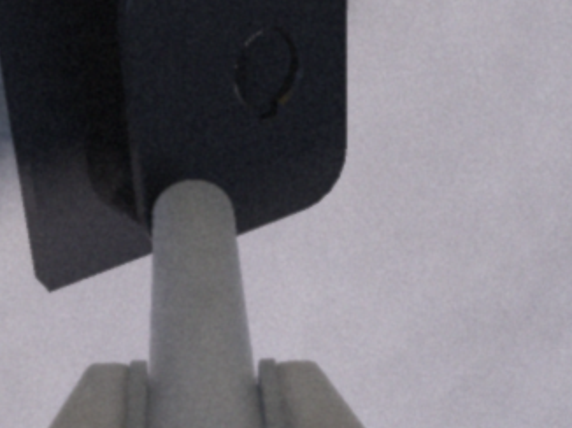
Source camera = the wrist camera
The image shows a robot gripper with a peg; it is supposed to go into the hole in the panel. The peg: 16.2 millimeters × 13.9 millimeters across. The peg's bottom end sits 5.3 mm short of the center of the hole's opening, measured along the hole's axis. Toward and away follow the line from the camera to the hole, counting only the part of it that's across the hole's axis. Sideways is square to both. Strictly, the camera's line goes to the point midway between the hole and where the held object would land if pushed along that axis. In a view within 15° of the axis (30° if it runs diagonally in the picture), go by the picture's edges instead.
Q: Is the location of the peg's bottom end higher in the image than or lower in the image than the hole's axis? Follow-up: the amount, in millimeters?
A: 29.2 mm lower

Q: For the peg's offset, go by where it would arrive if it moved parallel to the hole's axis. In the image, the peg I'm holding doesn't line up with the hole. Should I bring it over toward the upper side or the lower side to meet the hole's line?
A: upper

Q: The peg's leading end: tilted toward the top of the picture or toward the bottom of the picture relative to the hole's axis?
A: up

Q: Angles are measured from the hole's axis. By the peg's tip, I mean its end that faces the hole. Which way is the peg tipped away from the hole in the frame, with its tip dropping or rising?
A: rising

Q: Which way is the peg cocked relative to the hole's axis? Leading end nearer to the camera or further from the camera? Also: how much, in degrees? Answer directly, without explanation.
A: 25° further

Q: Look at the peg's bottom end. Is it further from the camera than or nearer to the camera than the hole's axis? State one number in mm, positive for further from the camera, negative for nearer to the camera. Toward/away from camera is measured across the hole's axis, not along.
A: -4.3

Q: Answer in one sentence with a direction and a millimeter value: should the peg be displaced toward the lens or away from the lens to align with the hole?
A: It should be displaced 4.3 mm away from the lens.
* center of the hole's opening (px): (269, 70)
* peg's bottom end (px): (193, 215)
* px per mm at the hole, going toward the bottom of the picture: 5.5
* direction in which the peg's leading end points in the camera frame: [-0.03, -0.42, 0.91]
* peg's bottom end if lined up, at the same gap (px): (288, 77)
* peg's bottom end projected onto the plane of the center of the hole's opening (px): (177, 204)
